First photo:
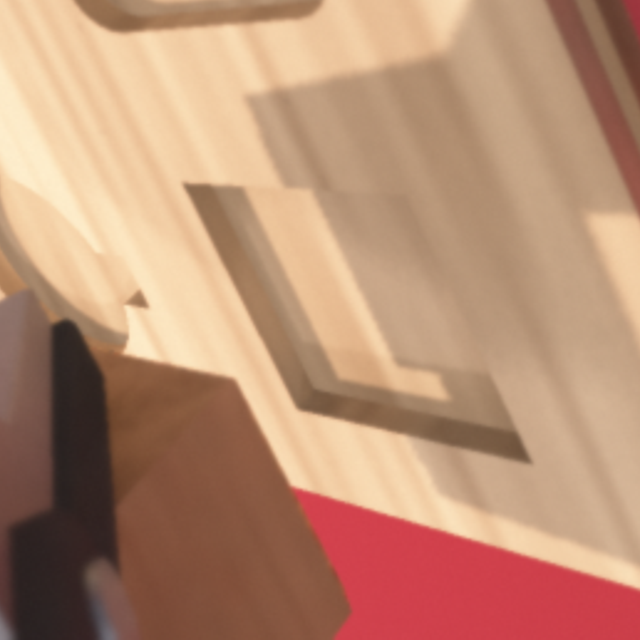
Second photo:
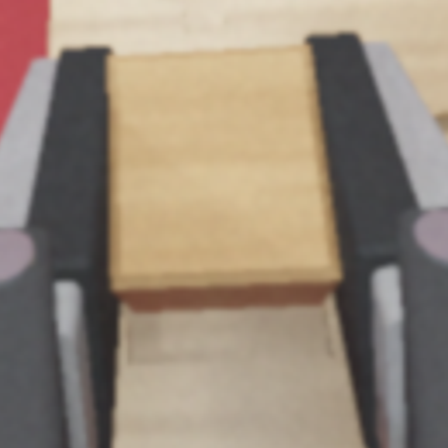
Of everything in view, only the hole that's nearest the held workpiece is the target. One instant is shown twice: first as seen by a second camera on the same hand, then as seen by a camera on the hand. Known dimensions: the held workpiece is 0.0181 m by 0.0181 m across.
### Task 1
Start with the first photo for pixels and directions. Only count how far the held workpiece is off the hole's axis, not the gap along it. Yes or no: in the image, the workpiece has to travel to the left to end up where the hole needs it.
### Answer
No
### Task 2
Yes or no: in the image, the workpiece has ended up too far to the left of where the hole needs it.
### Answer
Yes
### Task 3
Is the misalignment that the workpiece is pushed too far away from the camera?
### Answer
Yes
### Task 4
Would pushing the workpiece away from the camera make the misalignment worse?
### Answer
Yes
